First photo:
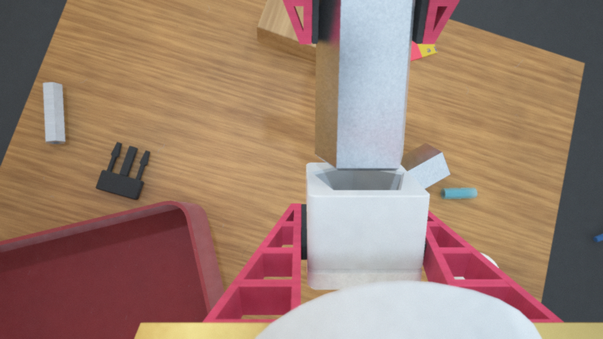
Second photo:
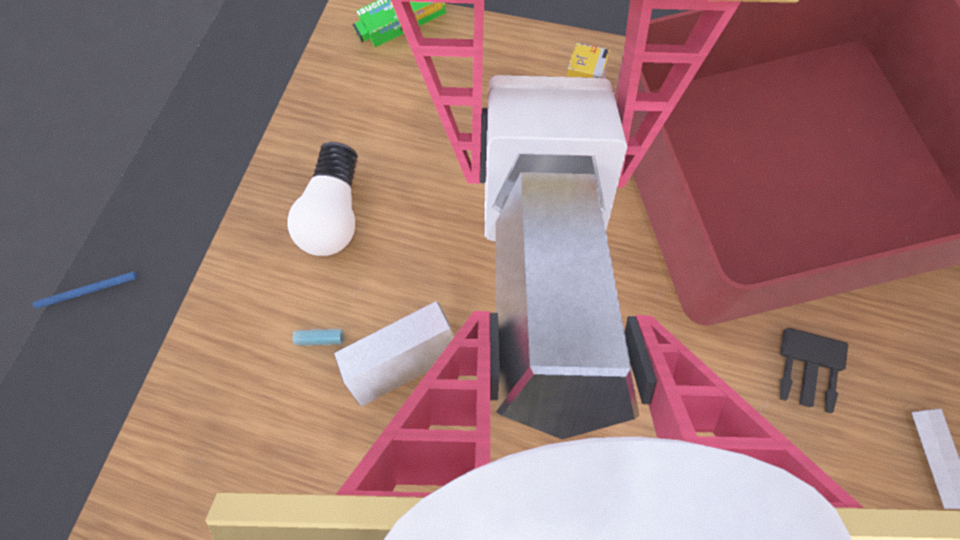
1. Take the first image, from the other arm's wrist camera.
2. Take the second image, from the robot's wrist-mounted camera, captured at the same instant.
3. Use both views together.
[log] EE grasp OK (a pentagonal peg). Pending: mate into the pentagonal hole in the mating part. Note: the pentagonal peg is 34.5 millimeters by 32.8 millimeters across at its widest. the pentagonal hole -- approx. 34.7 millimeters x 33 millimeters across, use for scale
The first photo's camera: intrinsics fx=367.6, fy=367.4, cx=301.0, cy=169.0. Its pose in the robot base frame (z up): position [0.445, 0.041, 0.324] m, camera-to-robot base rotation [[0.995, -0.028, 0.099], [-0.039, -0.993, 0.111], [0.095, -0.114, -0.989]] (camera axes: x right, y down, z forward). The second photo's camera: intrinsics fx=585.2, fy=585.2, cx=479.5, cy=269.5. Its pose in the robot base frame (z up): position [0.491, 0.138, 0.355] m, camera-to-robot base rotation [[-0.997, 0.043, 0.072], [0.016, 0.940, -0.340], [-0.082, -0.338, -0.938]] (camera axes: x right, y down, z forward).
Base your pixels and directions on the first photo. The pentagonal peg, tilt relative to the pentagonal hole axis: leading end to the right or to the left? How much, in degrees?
0 degrees

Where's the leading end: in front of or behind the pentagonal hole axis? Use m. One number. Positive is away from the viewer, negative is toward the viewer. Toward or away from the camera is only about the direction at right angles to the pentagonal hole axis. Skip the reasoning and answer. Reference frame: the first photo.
0.0000
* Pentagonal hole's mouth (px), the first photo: (360, 176)
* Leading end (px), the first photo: (361, 160)
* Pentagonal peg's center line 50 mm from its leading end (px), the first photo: (367, 18)
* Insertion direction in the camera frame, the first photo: [0.00, 0.96, 0.28]
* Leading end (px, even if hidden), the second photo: (551, 208)
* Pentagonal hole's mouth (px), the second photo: (550, 195)
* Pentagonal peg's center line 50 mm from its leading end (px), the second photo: (564, 342)
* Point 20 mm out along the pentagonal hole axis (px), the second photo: (555, 239)
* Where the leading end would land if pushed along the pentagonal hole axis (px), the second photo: (550, 195)
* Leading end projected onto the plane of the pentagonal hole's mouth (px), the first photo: (360, 176)
